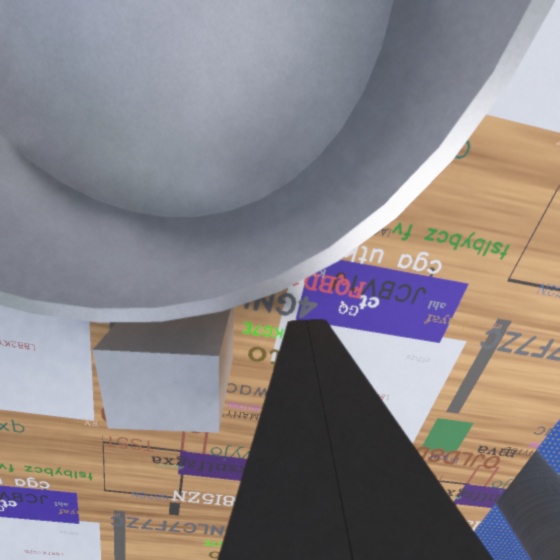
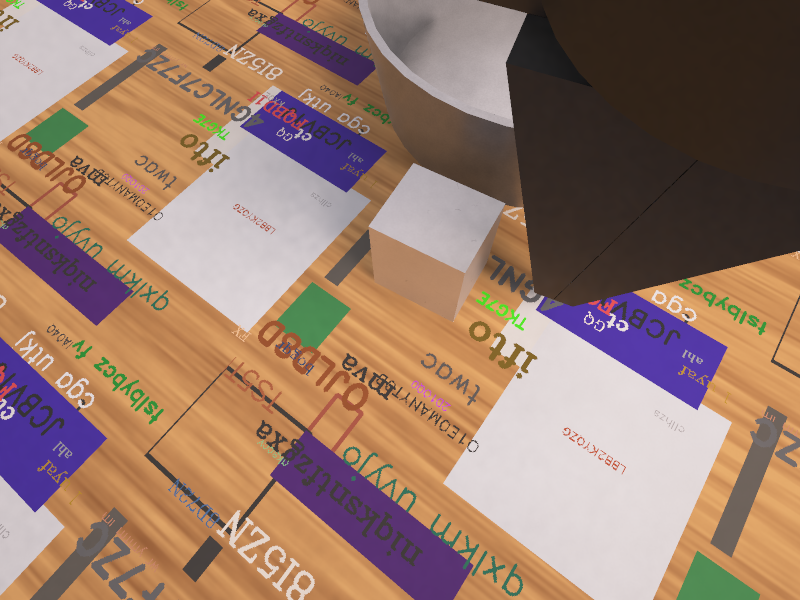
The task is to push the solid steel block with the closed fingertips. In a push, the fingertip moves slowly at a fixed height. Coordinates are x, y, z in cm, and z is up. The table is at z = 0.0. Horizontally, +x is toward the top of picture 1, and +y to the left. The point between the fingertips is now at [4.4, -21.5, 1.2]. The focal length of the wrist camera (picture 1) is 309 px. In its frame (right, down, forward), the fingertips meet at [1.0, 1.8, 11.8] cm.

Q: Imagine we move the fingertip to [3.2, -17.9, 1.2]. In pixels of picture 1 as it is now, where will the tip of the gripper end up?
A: [214, 352]

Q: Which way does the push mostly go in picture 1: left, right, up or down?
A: left

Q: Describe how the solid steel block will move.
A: It slides, and turns clockwise by about 5° (seen from above).
